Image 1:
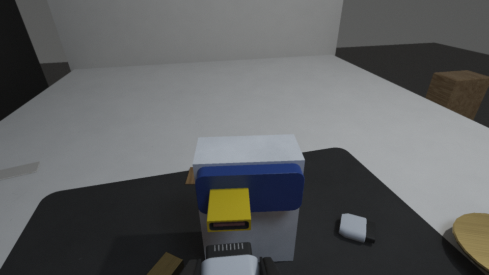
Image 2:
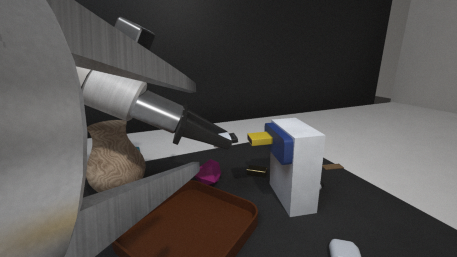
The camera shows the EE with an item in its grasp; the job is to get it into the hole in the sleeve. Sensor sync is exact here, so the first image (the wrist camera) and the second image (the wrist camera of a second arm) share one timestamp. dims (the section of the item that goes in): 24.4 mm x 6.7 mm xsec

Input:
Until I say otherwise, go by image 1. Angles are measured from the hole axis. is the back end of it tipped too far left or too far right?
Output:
right
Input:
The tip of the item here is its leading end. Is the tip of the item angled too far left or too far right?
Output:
Too far left
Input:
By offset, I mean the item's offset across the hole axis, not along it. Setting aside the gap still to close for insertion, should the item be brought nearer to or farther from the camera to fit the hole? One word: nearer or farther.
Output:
farther
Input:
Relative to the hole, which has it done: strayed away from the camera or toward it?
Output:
toward
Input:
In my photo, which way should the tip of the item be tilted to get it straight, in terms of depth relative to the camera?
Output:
Away from the camera
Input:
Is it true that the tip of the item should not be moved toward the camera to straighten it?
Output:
Yes
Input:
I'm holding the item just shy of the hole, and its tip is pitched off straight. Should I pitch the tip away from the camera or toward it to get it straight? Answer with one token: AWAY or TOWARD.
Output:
AWAY
